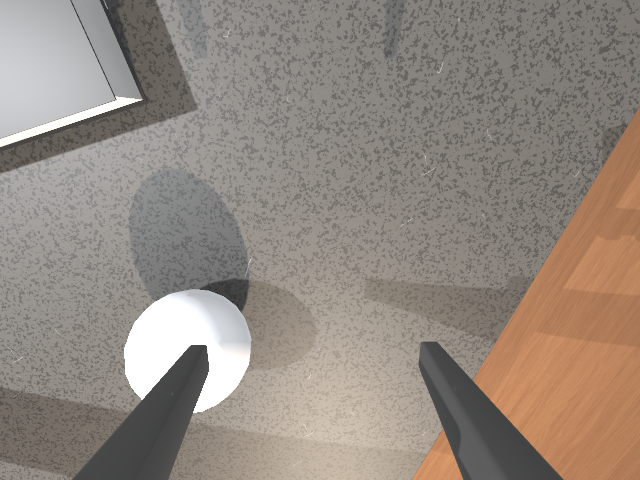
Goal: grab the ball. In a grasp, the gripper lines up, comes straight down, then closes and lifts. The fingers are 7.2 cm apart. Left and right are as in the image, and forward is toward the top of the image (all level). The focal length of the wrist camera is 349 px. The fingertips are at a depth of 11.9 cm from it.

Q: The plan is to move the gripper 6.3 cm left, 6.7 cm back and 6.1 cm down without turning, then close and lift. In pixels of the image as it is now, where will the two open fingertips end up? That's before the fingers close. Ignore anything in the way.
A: (139, 388) and (267, 385)

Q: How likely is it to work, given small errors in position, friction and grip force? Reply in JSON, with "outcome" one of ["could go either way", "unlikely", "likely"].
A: {"outcome": "unlikely"}
